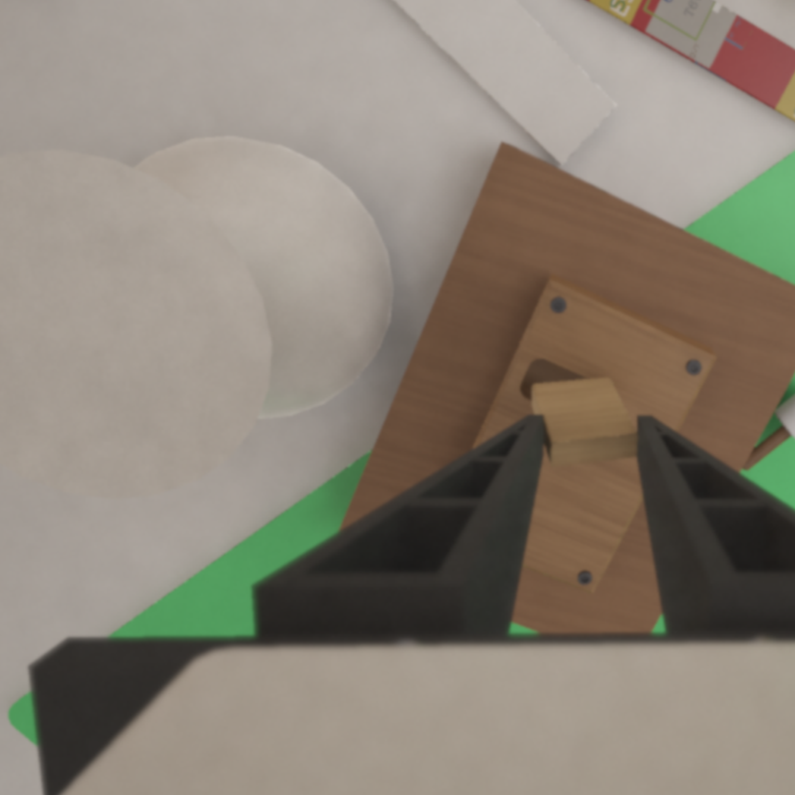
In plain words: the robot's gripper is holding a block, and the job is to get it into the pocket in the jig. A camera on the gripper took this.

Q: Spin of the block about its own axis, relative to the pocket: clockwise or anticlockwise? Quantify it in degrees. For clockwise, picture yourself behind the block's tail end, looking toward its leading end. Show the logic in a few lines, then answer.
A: Across its leading end, its midline runs from [531, 396] to [609, 388]
Matched to the pocket, that would run from [535, 381] to [605, 402]
So it's rolled about 24° anticlockwise
=> 24 degrees anticlockwise
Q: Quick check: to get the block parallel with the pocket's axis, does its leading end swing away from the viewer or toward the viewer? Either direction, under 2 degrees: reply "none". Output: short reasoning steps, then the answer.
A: Leading end at [571, 392]
20 mm back along its center line: [587, 431]
If it were straight, that would be at [569, 414]
The difference has a component of 16.7 px away from the viewer
At about 3.49 px/mm, that's 16.7 / 3.49 = 4.8 mm
Its tail end leans asin(4.8 / 20) = 14° that way, so its leading end points toward the viewer
=> Away
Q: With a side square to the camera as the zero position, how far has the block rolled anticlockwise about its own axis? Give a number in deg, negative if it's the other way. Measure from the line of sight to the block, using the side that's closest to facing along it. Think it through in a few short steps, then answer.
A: Across its leading end, its midline runs from [531, 396] to [609, 388]
Square to the camera, that would run from [534, 407] to [608, 377]
So it's rolled about 20° clockwise
=> -20
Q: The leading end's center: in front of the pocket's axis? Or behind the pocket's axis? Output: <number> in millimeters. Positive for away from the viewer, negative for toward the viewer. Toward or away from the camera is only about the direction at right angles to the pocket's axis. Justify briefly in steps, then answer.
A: Leading end at [571, 392], pocket at [569, 393]
Gap along the axis ≈ 4.9 mm
Pushed straight in, it lands at [571, 387]
Its miss has a component of 6.6 px toward the viewer
Scale that way ≈ 3.16 px/mm
Offset = 6.6 / 3.16 = 2.1 mm
=> -2.1
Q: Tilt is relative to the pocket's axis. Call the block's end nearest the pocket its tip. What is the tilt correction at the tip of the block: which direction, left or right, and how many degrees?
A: Right, 16°
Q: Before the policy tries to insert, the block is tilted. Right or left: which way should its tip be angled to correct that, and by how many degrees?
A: Right, 16 degrees
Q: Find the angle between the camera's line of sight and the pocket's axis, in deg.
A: 18
